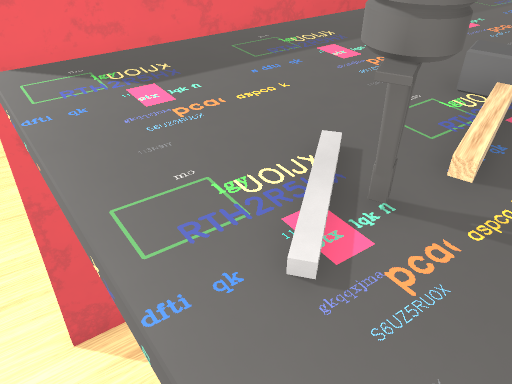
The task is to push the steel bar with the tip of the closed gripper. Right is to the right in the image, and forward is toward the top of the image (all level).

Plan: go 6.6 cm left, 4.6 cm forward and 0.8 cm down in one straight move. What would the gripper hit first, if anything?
The steel bar
